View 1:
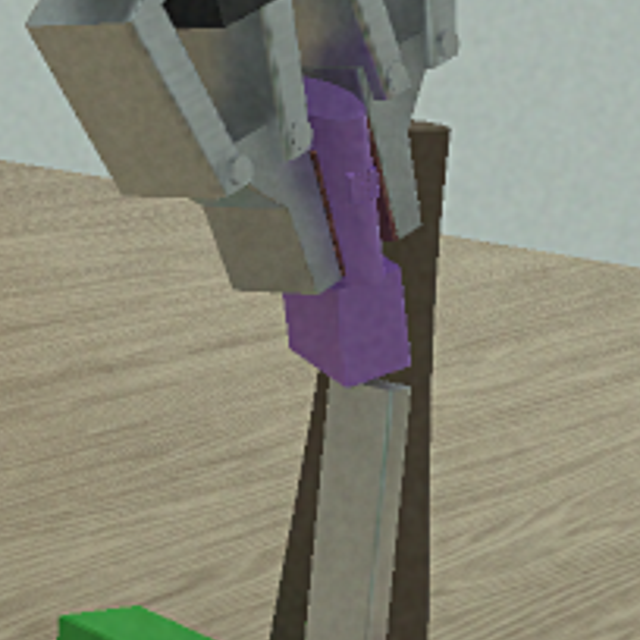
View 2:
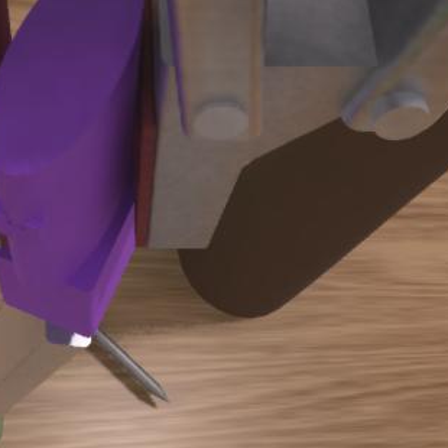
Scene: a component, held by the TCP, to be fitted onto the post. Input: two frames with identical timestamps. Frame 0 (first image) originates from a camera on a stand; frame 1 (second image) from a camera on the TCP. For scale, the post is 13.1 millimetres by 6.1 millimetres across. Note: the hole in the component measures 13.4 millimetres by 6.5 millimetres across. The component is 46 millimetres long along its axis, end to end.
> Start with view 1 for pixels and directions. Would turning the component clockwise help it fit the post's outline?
No.
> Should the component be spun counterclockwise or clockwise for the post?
Counterclockwise
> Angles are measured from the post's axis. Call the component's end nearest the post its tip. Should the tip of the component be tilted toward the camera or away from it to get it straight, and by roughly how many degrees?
Toward the camera, 16°
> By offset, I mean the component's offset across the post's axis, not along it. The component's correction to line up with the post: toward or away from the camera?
Toward
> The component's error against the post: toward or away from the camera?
Away
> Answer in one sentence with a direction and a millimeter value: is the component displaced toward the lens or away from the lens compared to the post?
It is displaced 3 mm away from the lens.
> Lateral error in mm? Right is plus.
-4 mm
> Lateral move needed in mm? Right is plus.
4 mm
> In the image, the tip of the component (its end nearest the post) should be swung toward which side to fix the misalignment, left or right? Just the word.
left
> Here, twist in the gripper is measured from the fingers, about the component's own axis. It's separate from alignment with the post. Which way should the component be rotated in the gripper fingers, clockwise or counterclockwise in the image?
Counterclockwise
